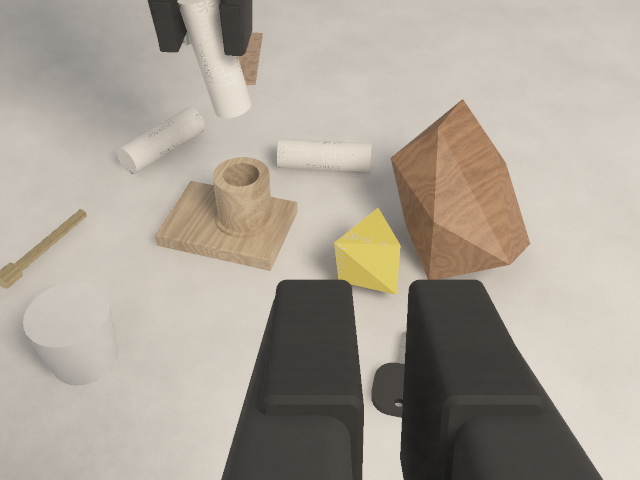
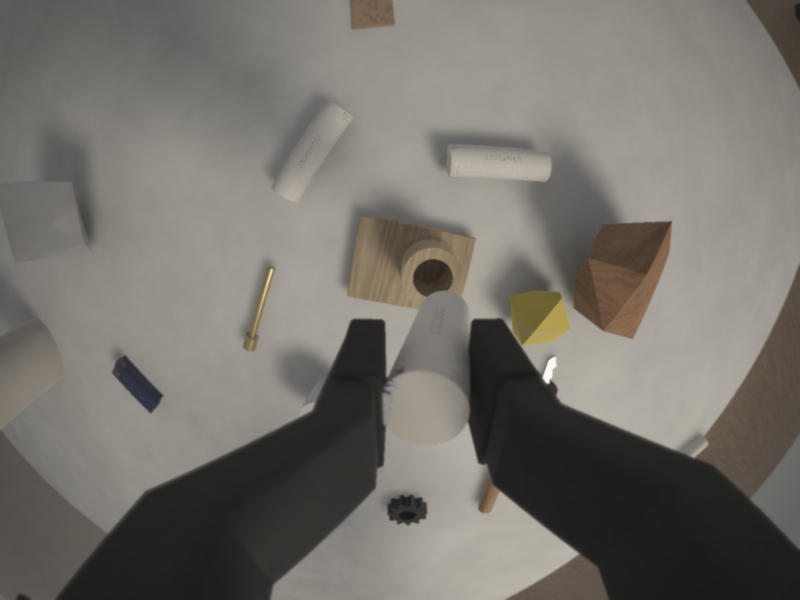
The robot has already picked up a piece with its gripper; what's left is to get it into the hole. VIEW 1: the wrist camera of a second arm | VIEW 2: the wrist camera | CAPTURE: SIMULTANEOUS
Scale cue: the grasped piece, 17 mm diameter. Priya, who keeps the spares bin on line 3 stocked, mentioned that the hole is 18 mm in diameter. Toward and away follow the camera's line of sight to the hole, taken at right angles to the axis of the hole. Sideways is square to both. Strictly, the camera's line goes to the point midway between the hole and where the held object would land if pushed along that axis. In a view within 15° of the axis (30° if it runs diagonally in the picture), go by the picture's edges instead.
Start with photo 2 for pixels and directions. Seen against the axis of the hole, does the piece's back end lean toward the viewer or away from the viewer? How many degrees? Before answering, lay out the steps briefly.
Tip at (444, 315)
50 mm back along its center line: (425, 401)
If it were straight, that would be at (475, 408)
The difference has a component of 19.3 px toward the viewer
At about 4.04 px/mm, that's 19.3 / 4.04 = 4.8 mm
Its back end leans asin(4.8 / 50) = 6° that way, so its tip points away from the viewer
So: toward, 6 degrees

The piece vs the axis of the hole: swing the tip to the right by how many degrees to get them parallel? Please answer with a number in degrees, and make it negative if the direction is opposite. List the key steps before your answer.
Tip at (444, 315)
50 mm back along its center line: (425, 401)
If it were straight, that would be at (475, 408)
The difference has a component of 45.1 px to the left
At about 5.18 px/mm, that's 45.1 / 5.18 = 8.7 mm
Its back end leans asin(8.7 / 50) = 10° that way, so its tip points to the right
So: -10

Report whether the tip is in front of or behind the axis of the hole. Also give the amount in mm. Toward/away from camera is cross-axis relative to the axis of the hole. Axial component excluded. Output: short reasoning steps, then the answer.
Photo 2: tip at (444, 315), hole at (433, 278)
Photo 1: tip at (233, 107), hole at (241, 174)
Let g be the gap along the axis, d the offset away from photo 2's camera, and s the offset to the right in photo 2
s ≈ -0.7 mm
In photo 2 it looks 12.7 mm out along the axis: 0.27 g + 0.96 d + 0.01 s = 12.7
In photo 1 it looks 30.3 mm out along the axis: 0.77 g - 0.63 d + 0.08 s = 30.3
Solving: g = 40.9 mm, d = 1.7 mm
So: behind, 1.7 mm

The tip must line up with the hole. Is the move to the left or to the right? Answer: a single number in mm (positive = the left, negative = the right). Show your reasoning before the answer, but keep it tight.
Tip at (444, 315), hole at (433, 278)
Gap along the axis ≈ 40.7 mm
Pushed straight in, it lands at (432, 282)
Its miss has a component of 1.6 px to the left
Scale that way ≈ 2.23 px/mm
Offset = 1.6 / 2.23 = 0.7 mm
So: -0.7
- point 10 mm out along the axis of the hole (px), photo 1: (239, 158)
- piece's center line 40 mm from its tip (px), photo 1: (206, 25)
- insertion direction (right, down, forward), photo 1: [0.00, 0.70, 0.71]
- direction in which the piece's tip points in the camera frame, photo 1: [0.19, 0.72, 0.66]
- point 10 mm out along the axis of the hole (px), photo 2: (435, 284)
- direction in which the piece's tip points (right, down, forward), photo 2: [0.20, -0.29, 0.94]
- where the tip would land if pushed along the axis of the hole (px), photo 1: (240, 176)

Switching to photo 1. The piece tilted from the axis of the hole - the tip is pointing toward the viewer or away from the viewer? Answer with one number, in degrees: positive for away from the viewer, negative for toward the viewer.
-4

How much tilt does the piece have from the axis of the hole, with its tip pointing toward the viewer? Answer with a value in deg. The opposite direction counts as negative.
+4
